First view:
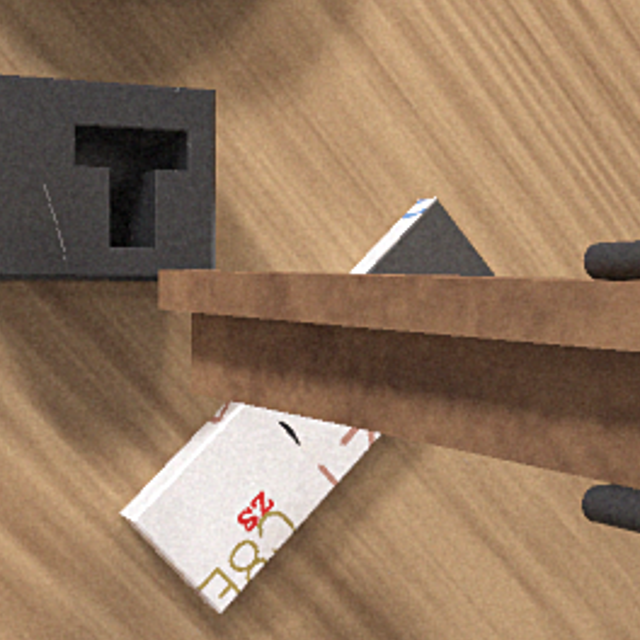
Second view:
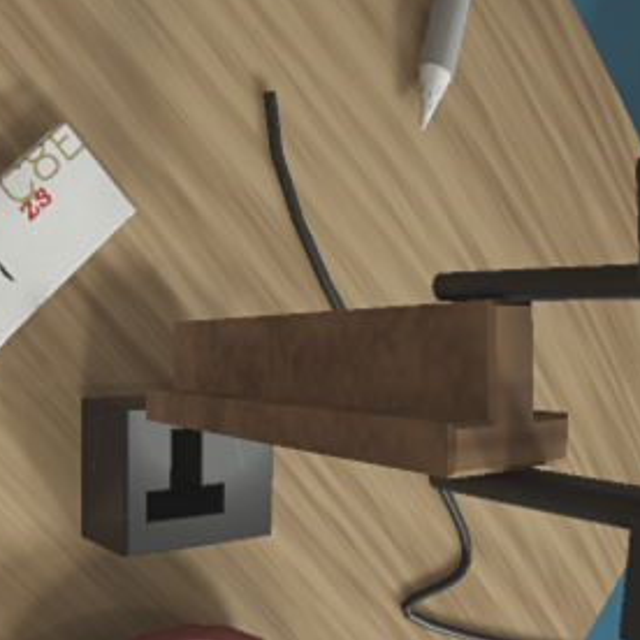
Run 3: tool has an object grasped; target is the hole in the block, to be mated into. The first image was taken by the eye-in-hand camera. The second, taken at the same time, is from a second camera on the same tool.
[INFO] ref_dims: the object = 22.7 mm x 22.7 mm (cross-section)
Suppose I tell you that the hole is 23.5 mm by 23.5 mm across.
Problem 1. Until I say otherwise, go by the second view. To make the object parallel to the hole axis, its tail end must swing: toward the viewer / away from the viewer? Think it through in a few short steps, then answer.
If it were straight, the object would be seen about 32° from end-on
It's seen about 24° from end-on
Its tail end leans 32 - 24 = 8° toward the viewer, so its tip points away from the viewer
Final answer: away
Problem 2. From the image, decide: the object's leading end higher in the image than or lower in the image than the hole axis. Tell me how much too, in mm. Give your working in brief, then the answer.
Tip at [189, 369], hole at [186, 473]
Gap along the axis ≈ 16.1 mm
Pushed straight in, it lands at [155, 366]
Its miss has a component of 98.7 px toward the top of the picture
Scale that way ≈ 3.91 px/mm
Offset = 98.7 / 3.91 = 25.2 mm
Final answer: 25.2 mm higher
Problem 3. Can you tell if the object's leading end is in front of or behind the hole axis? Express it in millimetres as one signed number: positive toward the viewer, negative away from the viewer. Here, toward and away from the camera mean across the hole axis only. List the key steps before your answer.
The second view: tip at [189, 369], hole at [186, 473]
The first view: tip at [209, 331], hole at [133, 187]
Let g be the gap along the axis, d the offset away from the second view's camera, and s the offset downward in the second view
s ≈ -25.2 mm
In the second view it looks -6.1 mm out along the axis: 0.54 g + 0.83 d + 0.08 s = -6.1
In the first view it looks 6.1 mm out along the axis: 0.34 g - 0.82 d + 0.47 s = 6.1
Solving: g = 15.9 mm, d = -15.3 mm
Final answer: +15.3
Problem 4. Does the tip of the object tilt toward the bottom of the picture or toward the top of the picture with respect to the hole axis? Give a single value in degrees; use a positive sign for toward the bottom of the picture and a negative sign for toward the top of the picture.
0
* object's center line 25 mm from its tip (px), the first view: [285, 340]
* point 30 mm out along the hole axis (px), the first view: [189, 171]
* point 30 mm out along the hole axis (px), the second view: [254, 492]
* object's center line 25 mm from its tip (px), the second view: [236, 372]
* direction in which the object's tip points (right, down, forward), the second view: [-0.32, 0.01, 0.95]
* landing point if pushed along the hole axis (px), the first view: [178, 329]
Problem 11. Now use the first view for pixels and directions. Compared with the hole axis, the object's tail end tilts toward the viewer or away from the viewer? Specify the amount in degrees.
8° away
